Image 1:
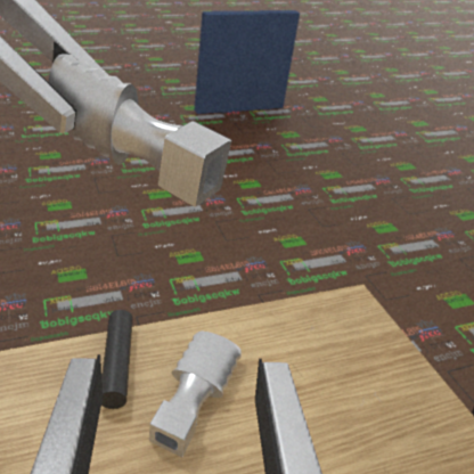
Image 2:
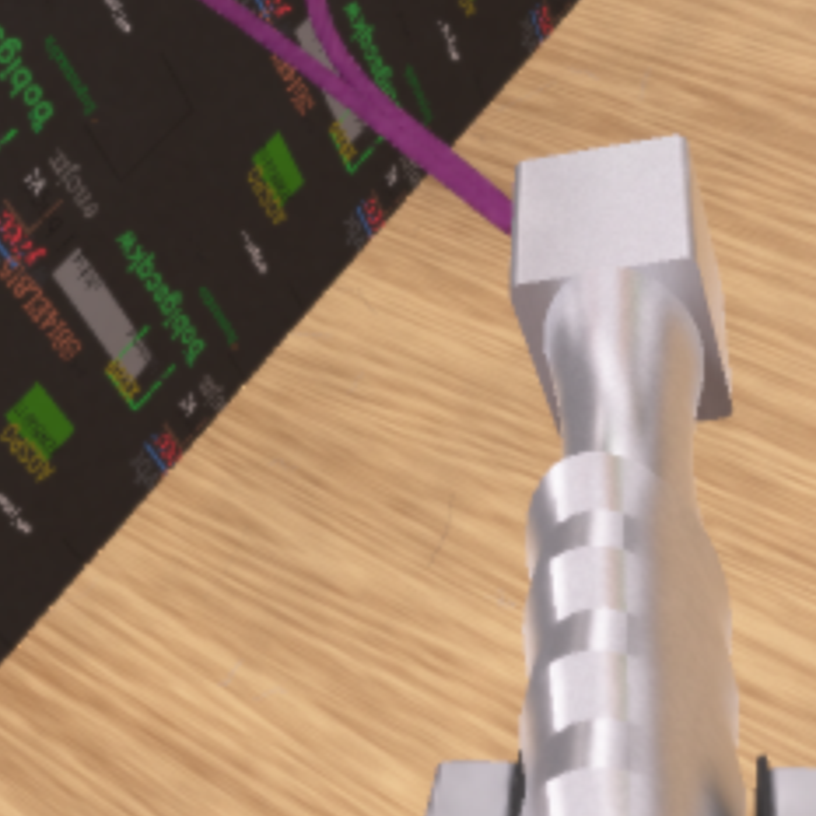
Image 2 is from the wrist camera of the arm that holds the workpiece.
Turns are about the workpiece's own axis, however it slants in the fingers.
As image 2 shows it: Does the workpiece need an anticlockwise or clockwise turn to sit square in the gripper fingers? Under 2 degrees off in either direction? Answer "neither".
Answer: clockwise
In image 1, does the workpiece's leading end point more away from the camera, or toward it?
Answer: toward
